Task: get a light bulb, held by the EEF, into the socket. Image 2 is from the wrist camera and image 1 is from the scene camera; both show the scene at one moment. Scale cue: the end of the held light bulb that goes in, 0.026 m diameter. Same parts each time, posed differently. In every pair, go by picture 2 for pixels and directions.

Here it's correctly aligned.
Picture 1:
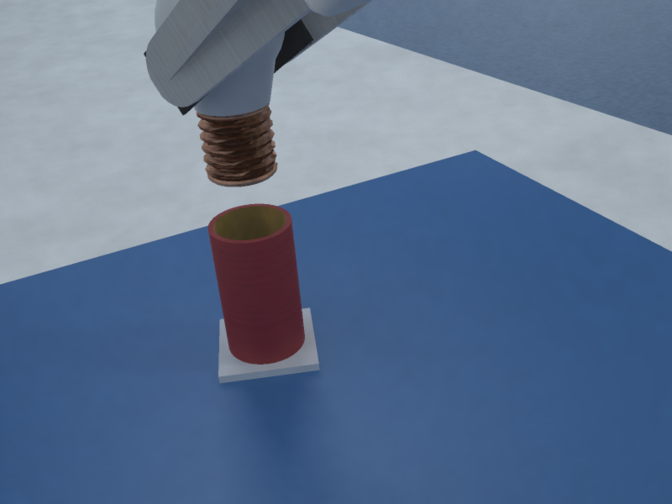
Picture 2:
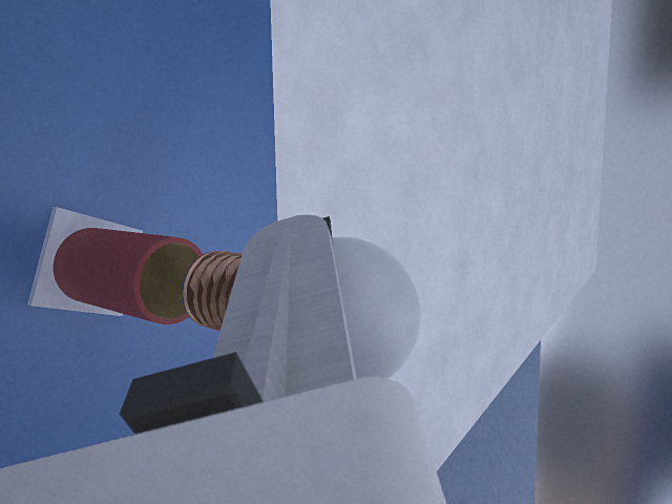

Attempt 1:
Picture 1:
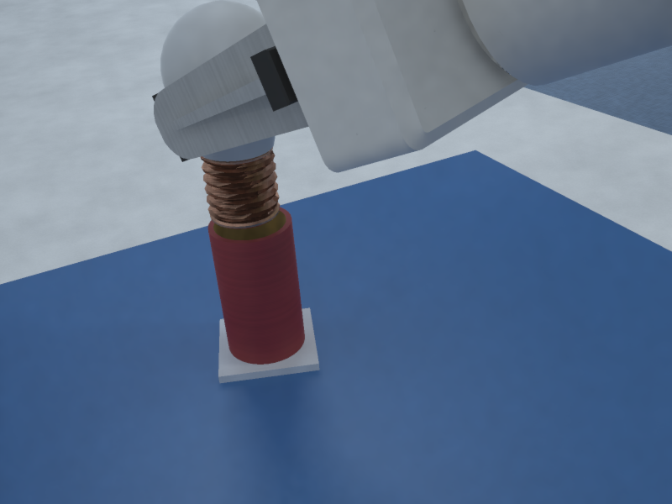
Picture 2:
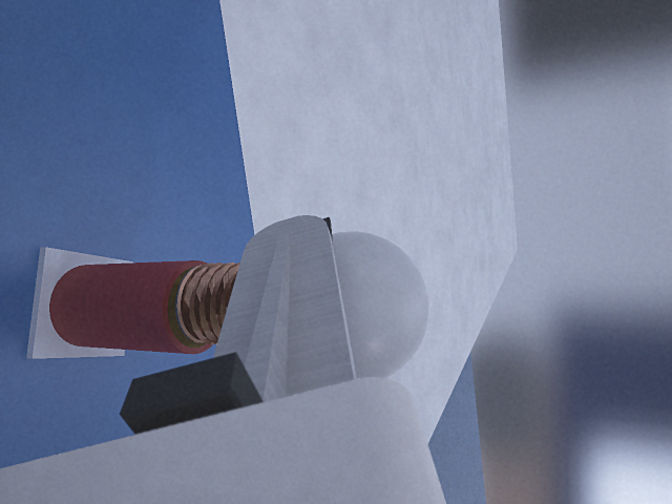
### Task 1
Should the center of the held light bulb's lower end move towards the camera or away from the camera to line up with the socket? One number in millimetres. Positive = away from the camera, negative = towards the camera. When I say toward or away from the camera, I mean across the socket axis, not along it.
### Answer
+5.1
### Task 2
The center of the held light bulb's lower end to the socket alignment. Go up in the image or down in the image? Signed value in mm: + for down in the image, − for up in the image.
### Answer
+1.2

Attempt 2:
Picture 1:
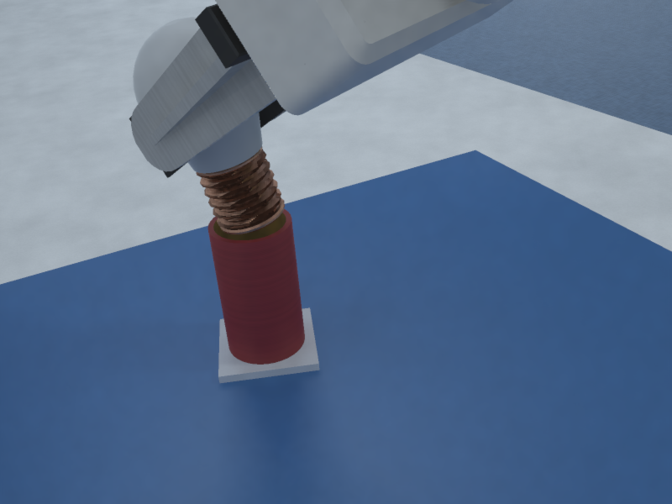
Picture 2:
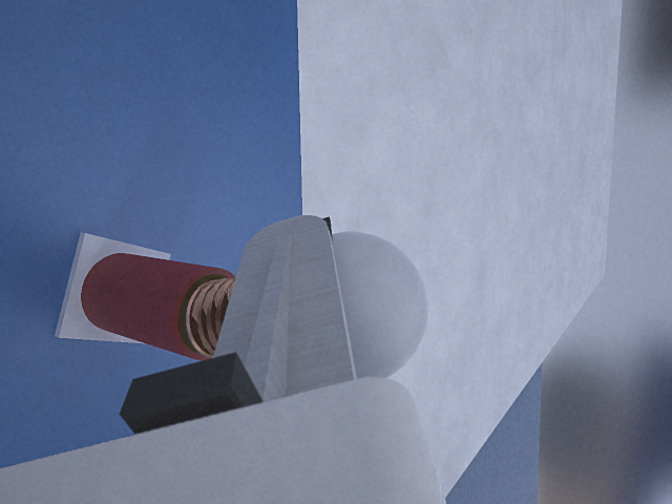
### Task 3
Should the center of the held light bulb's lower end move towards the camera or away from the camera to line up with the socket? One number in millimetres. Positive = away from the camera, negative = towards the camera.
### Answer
+1.3
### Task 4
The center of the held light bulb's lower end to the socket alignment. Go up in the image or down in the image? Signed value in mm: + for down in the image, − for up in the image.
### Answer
-1.6

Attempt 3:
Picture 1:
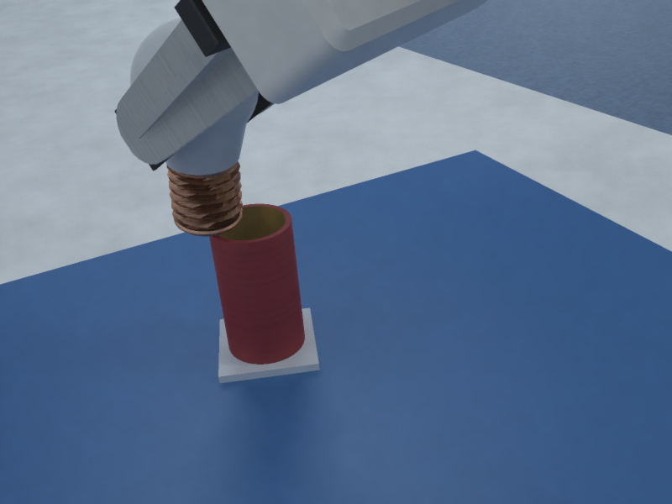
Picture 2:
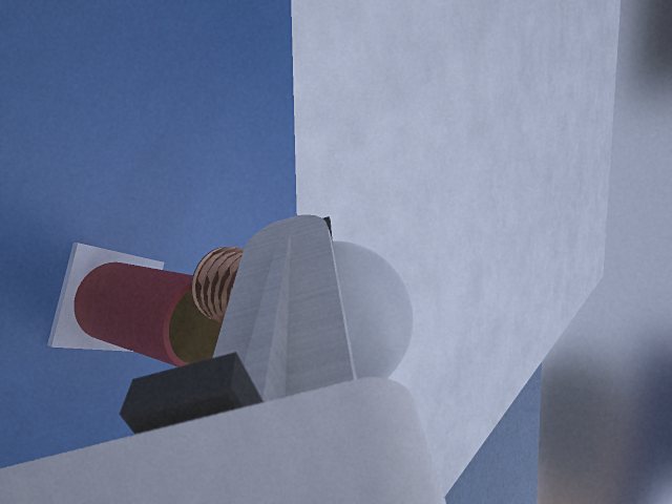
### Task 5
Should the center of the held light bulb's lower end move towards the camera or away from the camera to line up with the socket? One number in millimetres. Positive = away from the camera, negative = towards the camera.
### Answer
-1.6
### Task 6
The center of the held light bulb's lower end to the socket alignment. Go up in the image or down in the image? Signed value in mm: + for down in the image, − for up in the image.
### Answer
+15.1

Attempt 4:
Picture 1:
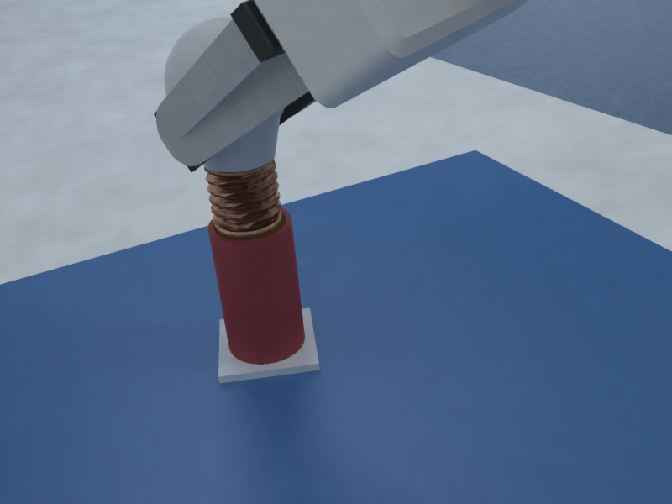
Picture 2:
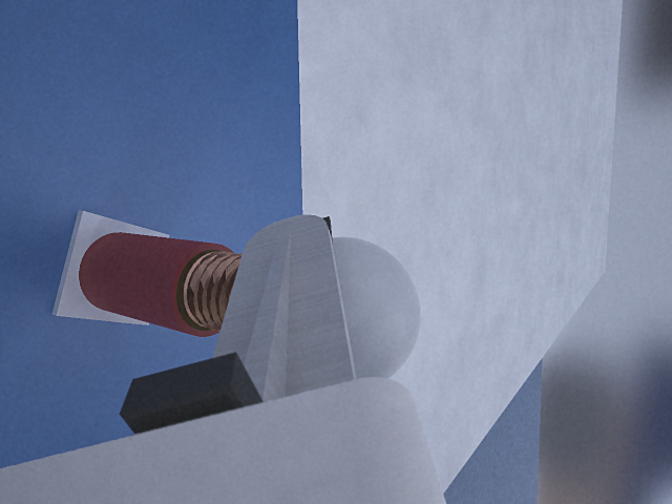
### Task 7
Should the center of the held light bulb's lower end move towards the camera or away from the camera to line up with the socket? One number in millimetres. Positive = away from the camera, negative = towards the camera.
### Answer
-0.3
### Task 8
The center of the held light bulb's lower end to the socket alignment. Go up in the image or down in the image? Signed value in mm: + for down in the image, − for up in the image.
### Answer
+0.4

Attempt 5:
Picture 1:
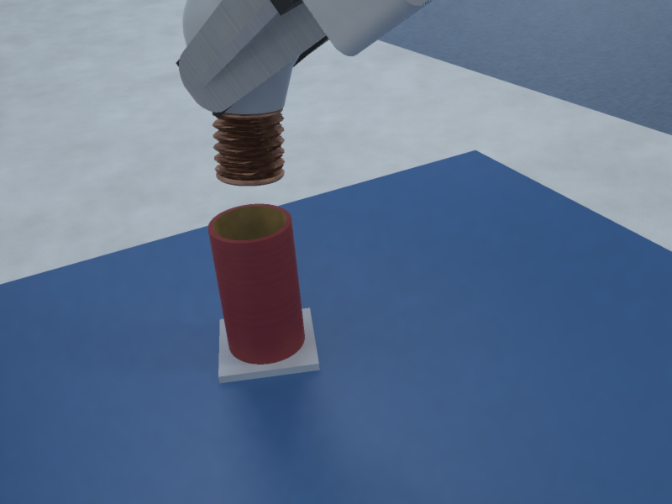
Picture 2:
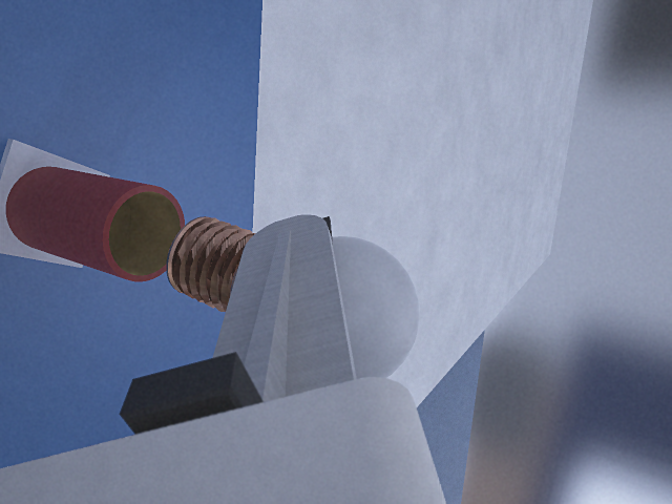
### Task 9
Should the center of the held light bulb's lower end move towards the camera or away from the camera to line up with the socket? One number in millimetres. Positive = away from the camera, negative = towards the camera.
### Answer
-6.8
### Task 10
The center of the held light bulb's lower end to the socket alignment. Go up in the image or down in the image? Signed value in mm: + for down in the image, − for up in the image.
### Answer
-2.3
